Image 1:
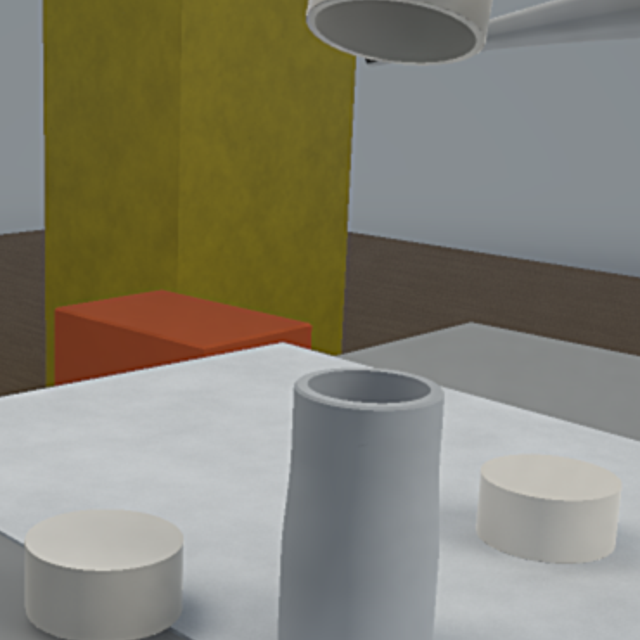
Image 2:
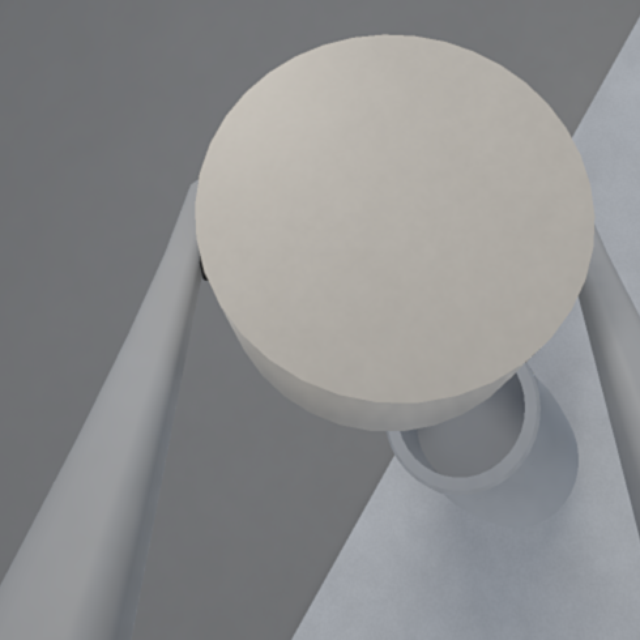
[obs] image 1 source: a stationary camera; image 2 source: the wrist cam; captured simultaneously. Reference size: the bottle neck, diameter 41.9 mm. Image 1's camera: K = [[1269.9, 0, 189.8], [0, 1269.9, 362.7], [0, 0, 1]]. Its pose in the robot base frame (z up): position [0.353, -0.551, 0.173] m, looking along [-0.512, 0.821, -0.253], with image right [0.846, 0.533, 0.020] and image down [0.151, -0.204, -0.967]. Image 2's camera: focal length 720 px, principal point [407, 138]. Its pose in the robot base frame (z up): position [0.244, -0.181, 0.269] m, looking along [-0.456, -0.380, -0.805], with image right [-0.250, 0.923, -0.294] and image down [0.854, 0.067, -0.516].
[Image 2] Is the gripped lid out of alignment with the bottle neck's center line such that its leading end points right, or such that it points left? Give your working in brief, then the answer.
Leading end at [388, 258]
20 mm back along its center line: [397, 204]
If it were straight, that would be at [339, 198]
The difference has a component of 55.0 px right
At about 7.54 px/mm, that's 55.0 / 7.54 = 7.3 mm
Its rear end leans asin(7.3 / 20) = 21° that way, so its leading end points left
So: Left
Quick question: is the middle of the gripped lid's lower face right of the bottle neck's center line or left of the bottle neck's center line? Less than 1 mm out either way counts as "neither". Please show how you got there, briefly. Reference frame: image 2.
Leading end at [388, 258], bottle neck at [459, 405]
Gap along the axis ≈ 95.6 mm
Pushed straight on, it lands at [505, 400]
Its miss has a component of 46.8 px right
Scale that way ≈ 3.81 px/mm
Offset = 46.8 / 3.81 = 12.3 mm
So: Right
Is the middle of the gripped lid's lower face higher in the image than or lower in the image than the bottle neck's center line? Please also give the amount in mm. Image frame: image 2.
Higher, 0.4 mm
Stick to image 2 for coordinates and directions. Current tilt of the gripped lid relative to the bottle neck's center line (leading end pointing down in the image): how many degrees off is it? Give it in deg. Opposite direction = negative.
-3
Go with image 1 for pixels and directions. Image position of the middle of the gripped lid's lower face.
[394, 32]
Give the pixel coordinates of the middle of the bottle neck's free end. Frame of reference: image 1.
[368, 386]
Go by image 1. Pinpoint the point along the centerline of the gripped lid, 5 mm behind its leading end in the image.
[397, 15]
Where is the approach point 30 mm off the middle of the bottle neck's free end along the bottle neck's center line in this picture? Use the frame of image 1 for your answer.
[374, 280]
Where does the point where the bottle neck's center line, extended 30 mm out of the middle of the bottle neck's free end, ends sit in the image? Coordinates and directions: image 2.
[428, 376]
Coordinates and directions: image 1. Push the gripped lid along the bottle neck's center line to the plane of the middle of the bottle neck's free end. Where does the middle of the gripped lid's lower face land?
[374, 375]
